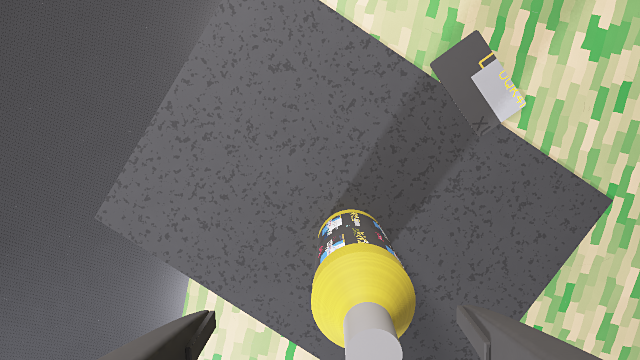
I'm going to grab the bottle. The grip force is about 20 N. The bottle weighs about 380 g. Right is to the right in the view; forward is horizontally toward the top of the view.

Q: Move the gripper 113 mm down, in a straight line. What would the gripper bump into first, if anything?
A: Nothing

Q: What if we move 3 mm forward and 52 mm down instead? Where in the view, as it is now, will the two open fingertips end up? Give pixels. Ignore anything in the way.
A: [246, 262] and [421, 258]
